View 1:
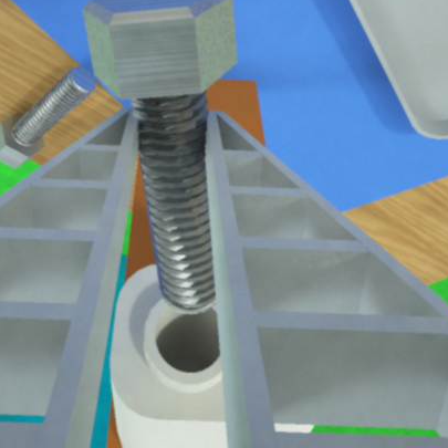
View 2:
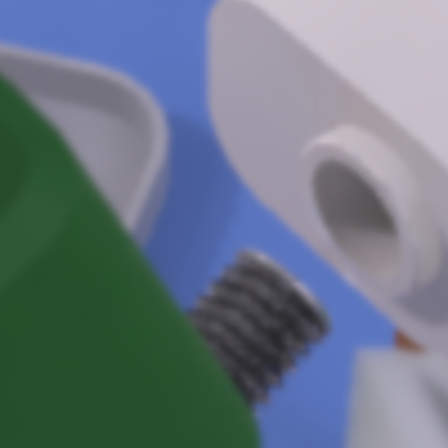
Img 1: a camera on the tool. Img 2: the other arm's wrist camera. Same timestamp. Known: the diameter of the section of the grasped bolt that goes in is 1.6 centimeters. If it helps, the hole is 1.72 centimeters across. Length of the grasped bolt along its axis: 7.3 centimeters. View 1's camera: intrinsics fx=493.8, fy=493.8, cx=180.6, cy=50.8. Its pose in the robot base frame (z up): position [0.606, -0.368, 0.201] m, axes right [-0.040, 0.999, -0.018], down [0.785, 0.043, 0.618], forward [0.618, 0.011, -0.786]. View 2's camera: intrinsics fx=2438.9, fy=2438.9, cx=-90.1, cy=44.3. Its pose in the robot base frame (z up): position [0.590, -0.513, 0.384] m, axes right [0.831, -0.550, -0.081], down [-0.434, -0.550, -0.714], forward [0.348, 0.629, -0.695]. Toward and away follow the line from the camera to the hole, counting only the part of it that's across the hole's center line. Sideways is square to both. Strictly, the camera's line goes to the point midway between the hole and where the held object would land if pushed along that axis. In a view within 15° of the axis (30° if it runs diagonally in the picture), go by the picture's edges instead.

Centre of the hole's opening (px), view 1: (189, 333)
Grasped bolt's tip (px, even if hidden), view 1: (192, 287)
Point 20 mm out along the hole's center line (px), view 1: (194, 294)
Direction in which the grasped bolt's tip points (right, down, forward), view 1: [0.10, 0.93, 0.35]
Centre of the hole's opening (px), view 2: (356, 219)
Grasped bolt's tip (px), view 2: (287, 288)
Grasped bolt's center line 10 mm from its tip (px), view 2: (236, 345)
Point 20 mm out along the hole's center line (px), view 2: (232, 293)
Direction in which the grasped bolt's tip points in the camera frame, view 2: [0.68, -0.70, 0.22]
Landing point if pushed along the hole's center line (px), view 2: (353, 249)
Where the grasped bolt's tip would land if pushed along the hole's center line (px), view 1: (190, 309)
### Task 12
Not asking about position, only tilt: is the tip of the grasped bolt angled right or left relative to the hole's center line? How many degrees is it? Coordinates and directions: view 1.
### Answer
10 degrees right
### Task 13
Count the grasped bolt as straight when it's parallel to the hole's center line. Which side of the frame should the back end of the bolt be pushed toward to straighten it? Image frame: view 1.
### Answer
Right
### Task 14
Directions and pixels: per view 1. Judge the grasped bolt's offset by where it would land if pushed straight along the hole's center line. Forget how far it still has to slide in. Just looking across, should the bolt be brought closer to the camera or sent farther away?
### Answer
closer
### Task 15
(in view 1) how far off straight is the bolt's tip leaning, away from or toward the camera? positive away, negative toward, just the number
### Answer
-16°
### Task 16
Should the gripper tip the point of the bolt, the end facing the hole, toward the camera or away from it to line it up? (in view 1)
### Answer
Away from it
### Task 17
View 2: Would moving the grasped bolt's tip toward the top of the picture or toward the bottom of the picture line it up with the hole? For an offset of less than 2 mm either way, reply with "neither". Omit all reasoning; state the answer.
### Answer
Up
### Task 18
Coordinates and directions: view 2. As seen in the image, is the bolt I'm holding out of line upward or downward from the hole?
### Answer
downward
